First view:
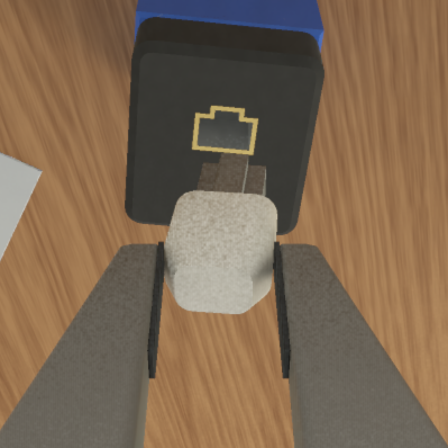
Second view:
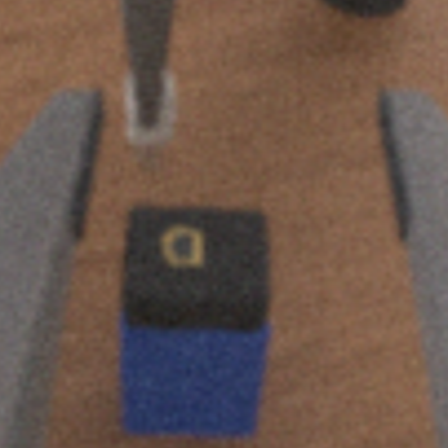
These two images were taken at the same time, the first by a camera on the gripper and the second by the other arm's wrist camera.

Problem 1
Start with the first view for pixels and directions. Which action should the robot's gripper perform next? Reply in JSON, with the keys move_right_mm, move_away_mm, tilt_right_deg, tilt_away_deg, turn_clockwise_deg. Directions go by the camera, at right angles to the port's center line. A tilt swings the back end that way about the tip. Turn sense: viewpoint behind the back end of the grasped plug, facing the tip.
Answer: {"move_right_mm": -1.9, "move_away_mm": 11.2, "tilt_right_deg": 6, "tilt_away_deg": 1, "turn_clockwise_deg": 6}
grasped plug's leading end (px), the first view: [234, 179]
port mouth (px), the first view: [224, 134]
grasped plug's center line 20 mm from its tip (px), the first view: [223, 238]
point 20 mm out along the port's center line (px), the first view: [225, 178]
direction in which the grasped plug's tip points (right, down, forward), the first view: [0.11, -0.58, 0.81]
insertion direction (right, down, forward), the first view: [0.00, -0.59, 0.81]
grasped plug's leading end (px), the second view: [150, 156]
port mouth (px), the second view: [184, 247]
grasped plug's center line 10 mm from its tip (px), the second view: [150, 134]
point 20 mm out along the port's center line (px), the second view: [186, 205]
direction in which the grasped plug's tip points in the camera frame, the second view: [-0.07, 0.68, 0.73]
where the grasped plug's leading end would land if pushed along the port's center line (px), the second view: [149, 245]
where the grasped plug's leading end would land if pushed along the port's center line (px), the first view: [232, 88]
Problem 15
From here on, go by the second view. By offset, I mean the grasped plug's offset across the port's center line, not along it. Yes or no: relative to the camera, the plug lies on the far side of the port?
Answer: Yes
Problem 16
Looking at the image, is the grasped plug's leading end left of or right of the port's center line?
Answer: left
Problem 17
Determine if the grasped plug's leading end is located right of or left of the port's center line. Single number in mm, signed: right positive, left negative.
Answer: -11.3
